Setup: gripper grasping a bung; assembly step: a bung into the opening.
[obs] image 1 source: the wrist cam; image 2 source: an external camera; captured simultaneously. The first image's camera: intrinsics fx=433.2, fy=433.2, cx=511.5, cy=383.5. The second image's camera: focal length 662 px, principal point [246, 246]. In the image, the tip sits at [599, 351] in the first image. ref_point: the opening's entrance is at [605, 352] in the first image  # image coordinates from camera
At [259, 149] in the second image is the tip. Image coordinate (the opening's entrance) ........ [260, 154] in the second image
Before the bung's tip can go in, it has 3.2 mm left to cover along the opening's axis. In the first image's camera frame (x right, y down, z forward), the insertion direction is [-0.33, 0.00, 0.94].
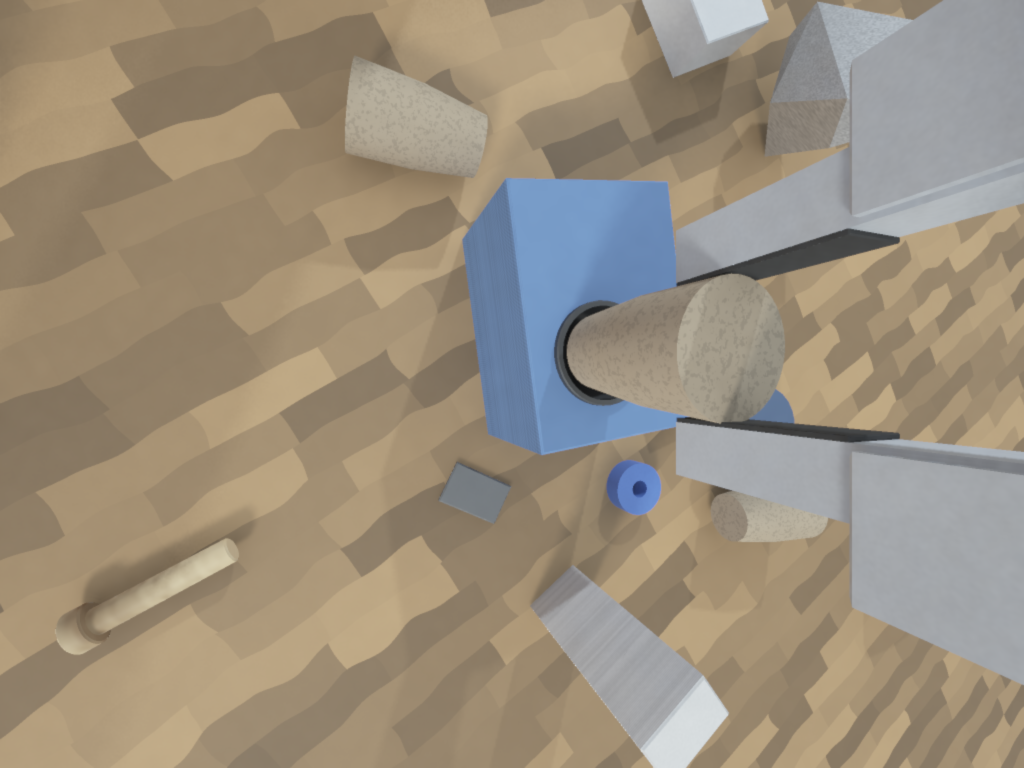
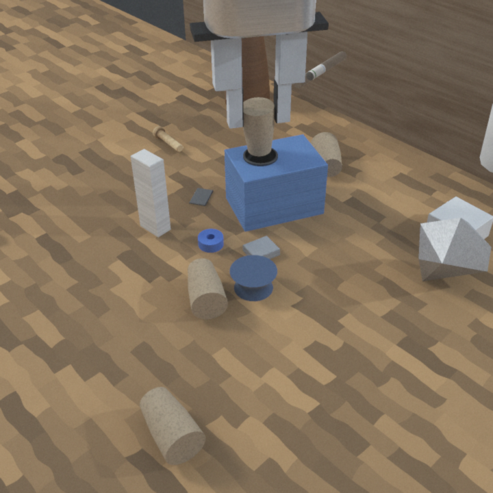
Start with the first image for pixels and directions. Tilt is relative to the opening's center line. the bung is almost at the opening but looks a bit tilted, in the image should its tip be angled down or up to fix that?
its tip should be angled down.
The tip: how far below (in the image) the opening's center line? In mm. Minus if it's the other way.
-1
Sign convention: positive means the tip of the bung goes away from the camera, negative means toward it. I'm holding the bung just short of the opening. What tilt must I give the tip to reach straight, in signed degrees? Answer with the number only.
3.2
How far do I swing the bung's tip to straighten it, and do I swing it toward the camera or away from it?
3.2°, away from the camera
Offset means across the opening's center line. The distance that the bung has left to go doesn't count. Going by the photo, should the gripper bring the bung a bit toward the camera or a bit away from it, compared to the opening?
A bit away from the camera, 4 mm.
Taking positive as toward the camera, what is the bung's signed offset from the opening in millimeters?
+4 mm
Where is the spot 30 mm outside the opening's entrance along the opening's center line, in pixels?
[674, 344]
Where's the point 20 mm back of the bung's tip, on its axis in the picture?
[646, 351]
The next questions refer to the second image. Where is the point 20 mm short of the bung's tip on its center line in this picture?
[258, 130]
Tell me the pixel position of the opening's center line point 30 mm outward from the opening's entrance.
[260, 125]
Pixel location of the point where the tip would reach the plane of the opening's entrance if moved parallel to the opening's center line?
[259, 152]
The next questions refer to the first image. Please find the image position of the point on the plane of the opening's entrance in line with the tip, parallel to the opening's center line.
[593, 352]
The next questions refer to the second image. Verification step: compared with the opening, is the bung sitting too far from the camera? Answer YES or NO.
YES
